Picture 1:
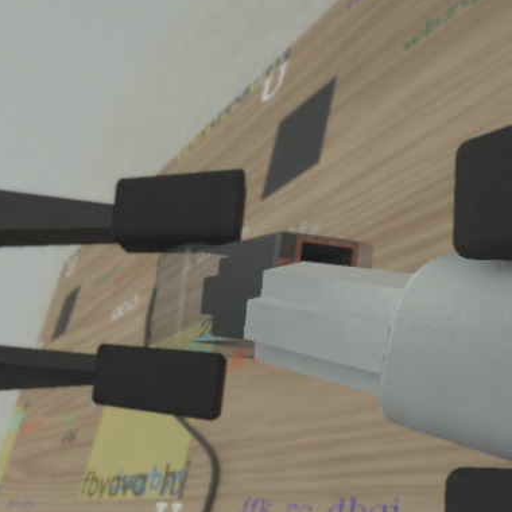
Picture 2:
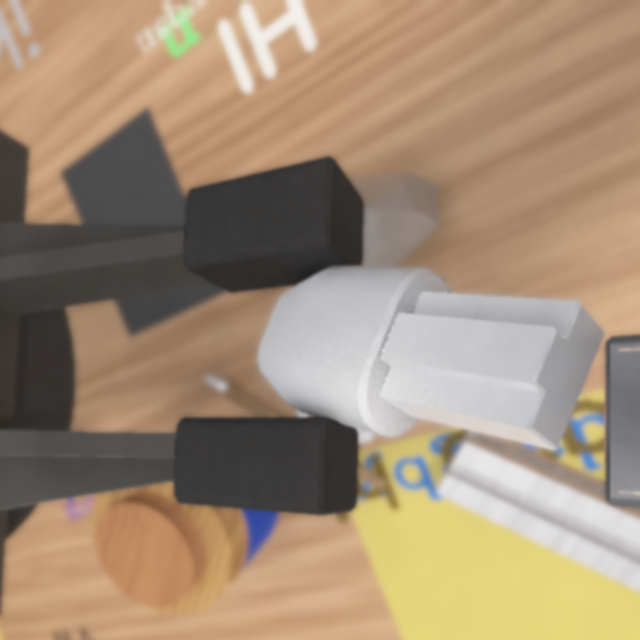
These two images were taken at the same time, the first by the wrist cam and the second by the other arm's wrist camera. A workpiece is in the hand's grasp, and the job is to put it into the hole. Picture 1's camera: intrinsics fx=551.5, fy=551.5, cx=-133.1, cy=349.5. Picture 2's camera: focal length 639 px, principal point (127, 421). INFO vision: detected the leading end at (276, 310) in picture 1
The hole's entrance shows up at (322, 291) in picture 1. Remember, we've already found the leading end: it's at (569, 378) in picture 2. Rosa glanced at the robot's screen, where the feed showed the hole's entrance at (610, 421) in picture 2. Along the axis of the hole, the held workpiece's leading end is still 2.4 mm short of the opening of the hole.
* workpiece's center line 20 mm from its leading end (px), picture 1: (489, 352)
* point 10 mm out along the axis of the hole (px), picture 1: (401, 283)
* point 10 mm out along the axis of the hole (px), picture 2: (490, 421)
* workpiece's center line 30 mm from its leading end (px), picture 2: (306, 339)
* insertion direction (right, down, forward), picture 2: [0.76, 0.00, -0.65]
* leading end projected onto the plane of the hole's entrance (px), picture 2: (603, 377)
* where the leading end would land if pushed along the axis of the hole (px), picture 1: (261, 311)
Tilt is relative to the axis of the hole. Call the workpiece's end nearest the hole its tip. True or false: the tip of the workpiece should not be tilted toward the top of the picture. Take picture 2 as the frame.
False
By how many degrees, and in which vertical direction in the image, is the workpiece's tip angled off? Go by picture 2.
12° down
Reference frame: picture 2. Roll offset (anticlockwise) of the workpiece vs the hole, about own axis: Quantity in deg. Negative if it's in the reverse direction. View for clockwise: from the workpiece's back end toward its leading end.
17
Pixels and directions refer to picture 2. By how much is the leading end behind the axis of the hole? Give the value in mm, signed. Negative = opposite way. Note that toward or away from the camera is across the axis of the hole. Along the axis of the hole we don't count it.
-8.1
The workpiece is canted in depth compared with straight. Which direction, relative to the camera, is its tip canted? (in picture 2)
Toward the camera
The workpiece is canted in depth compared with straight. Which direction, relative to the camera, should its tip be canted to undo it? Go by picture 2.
Away from the camera
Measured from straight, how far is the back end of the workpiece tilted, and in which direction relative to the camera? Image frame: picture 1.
14°, away from the camera
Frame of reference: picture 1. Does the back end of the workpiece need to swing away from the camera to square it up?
No
